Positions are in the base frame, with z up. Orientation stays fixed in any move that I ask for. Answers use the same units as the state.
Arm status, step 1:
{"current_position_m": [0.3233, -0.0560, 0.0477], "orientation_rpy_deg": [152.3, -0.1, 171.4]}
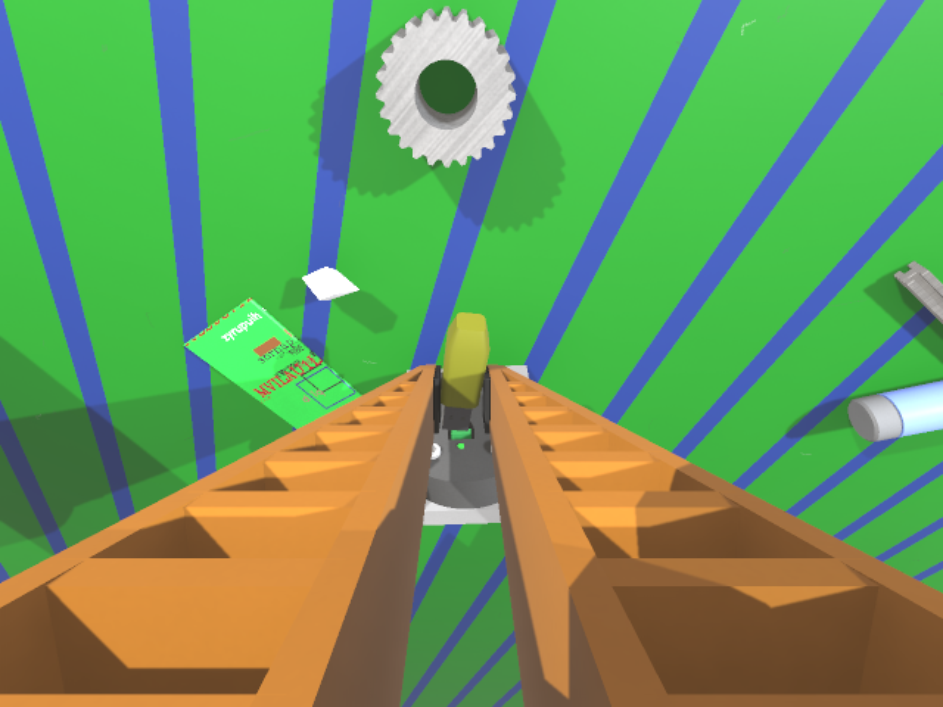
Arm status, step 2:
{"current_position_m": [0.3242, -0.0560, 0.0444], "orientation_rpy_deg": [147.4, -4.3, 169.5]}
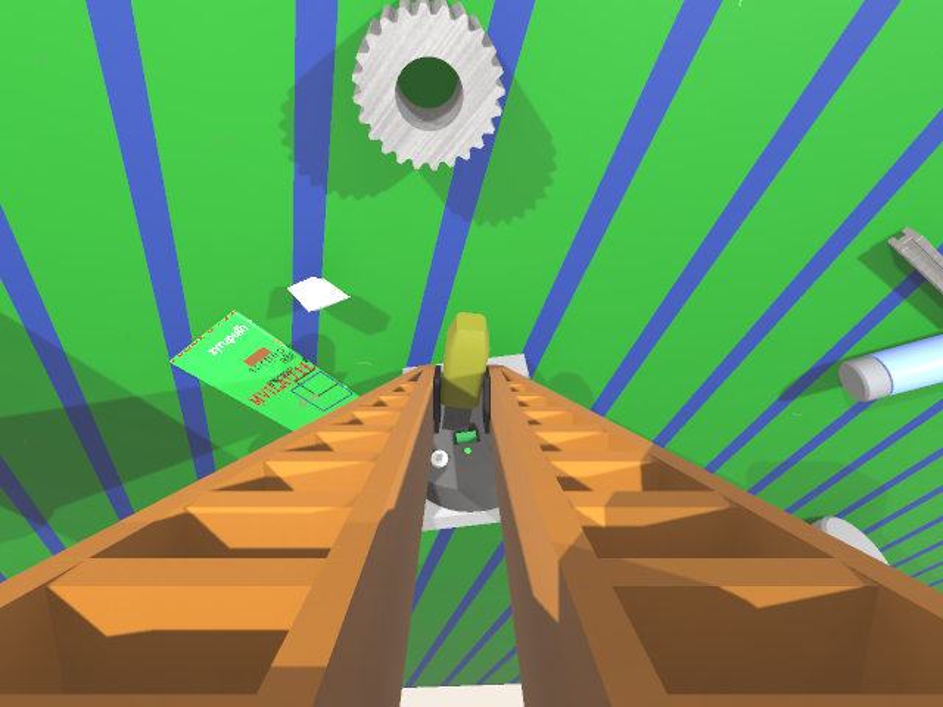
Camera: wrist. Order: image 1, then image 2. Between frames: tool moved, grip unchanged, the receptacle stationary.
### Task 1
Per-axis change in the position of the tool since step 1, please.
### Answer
[0.0009, 0.0000, -0.0033]
